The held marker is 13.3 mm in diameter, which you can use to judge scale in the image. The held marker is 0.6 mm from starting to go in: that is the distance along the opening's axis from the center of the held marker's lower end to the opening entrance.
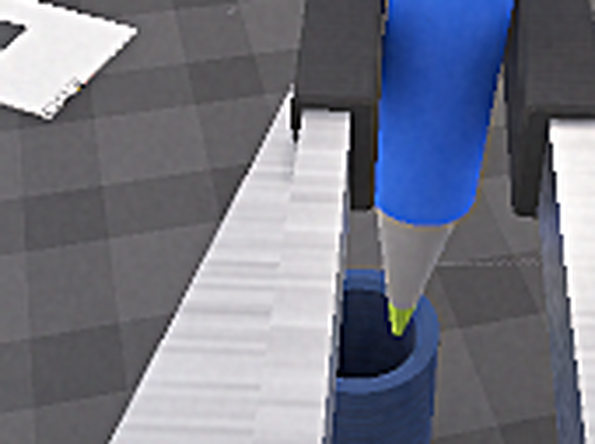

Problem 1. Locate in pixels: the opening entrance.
(358, 327)
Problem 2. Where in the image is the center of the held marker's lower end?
(397, 331)
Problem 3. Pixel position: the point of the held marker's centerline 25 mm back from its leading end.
(419, 196)
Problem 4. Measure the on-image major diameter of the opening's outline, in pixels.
118
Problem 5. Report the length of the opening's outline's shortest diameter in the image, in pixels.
90
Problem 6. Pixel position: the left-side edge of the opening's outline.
(299, 325)
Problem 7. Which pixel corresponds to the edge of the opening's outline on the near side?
(356, 374)
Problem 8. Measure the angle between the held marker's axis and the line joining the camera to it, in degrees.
41
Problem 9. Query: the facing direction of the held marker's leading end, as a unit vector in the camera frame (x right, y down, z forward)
[-0.10, 0.78, 0.62]
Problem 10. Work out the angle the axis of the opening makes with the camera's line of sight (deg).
41
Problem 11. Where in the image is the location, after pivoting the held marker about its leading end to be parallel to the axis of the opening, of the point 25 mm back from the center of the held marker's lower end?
(403, 194)
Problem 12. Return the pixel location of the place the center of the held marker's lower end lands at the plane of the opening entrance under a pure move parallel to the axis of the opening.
(397, 334)
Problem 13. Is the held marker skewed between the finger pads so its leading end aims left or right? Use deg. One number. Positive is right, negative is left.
-4
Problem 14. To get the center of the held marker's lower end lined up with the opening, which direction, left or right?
left
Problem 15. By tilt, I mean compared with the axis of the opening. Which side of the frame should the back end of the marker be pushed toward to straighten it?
Left
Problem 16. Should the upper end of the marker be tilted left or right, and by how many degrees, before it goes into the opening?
Left, 4 degrees
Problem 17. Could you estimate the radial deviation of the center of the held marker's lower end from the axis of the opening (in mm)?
5.4
